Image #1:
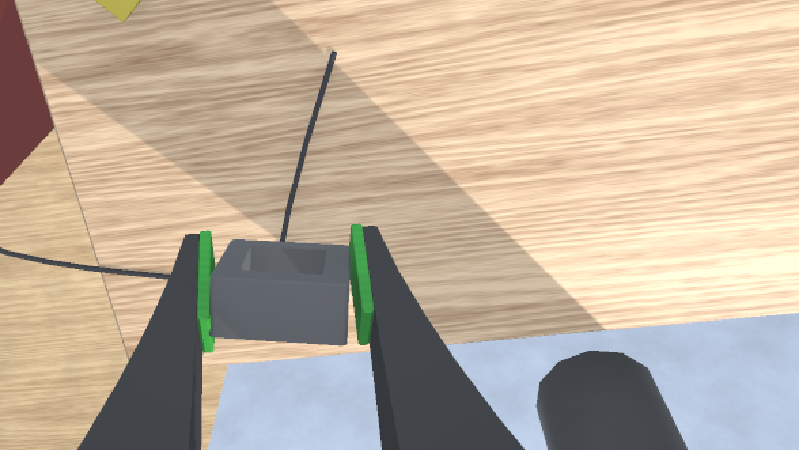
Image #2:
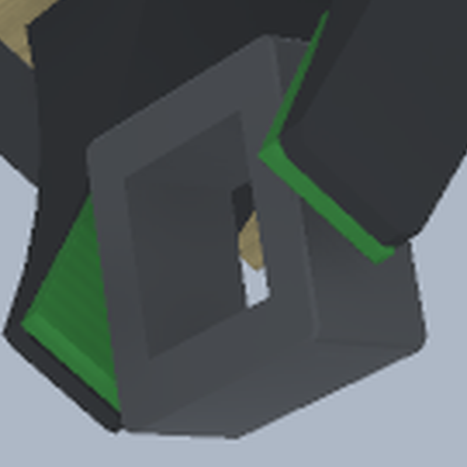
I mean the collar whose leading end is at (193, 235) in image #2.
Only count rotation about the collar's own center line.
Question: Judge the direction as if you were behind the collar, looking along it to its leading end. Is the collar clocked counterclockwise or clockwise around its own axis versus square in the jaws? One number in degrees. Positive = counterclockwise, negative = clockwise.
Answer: +7
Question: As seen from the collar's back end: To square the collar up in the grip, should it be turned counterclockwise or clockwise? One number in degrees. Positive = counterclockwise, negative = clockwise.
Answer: -7
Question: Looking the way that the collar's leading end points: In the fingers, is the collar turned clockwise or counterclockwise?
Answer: counterclockwise
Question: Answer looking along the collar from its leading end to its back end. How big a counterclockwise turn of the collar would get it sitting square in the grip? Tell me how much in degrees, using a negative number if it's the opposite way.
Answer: +7
